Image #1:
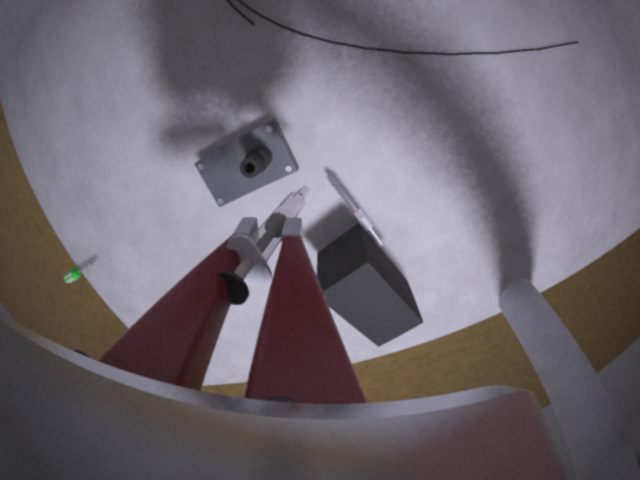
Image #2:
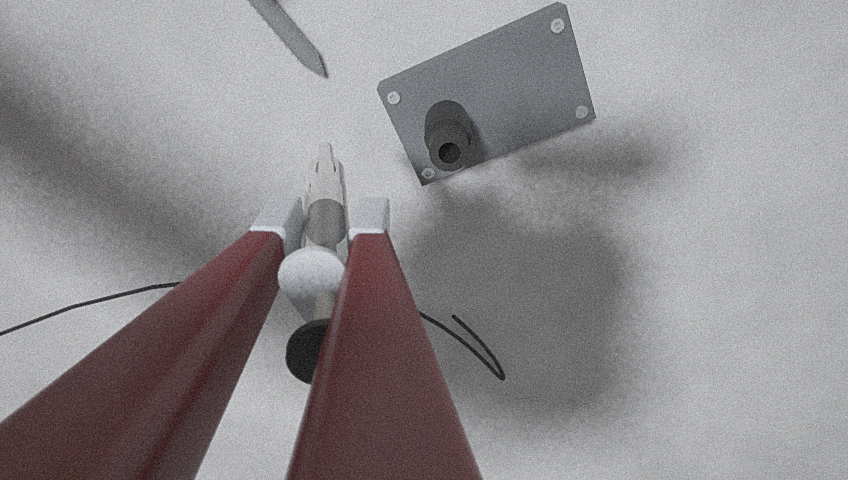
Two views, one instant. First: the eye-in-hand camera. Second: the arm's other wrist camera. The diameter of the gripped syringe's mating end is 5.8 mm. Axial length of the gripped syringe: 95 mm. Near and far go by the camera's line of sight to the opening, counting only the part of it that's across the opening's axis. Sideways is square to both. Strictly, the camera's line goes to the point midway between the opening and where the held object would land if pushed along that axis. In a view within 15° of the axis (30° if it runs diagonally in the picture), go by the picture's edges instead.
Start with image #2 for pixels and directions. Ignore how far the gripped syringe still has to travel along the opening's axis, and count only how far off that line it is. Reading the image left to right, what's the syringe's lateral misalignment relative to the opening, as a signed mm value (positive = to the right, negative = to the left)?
-41 mm
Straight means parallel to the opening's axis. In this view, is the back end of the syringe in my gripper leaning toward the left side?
No
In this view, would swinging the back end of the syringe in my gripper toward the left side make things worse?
No
